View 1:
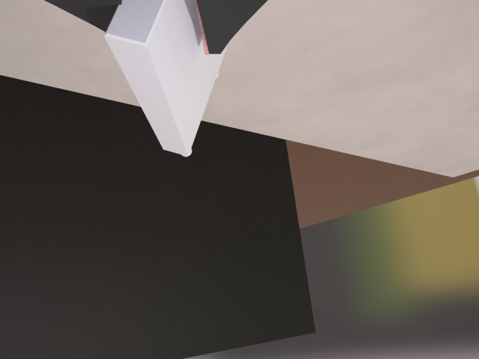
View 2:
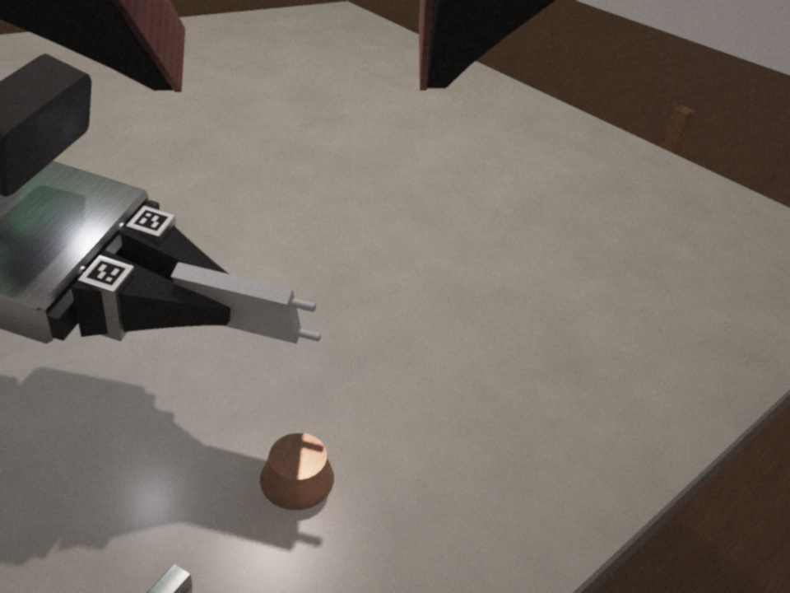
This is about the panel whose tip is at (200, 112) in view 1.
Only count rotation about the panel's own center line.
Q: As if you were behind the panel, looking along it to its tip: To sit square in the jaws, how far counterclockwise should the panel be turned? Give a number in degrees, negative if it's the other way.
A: 17

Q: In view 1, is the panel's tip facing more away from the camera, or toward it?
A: away

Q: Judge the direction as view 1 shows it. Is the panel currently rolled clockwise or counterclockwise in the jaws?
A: clockwise

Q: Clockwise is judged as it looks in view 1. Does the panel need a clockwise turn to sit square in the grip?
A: no
